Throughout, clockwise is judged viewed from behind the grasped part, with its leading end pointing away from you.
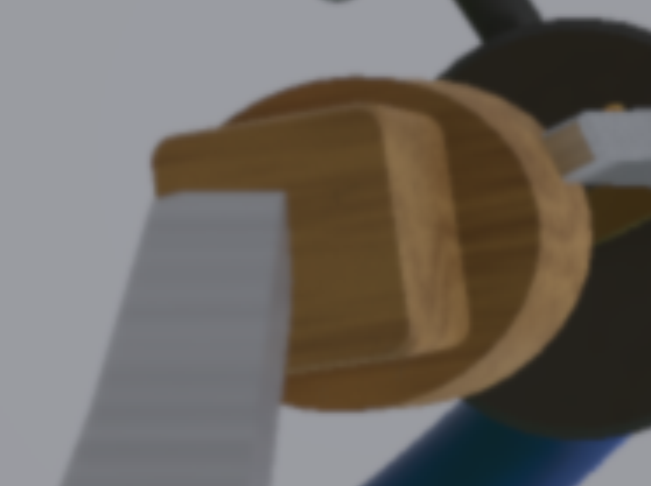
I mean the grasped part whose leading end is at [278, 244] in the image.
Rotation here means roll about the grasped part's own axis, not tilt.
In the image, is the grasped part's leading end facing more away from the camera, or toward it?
Toward
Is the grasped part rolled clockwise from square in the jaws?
No
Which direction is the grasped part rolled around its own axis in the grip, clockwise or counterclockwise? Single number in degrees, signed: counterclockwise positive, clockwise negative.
17
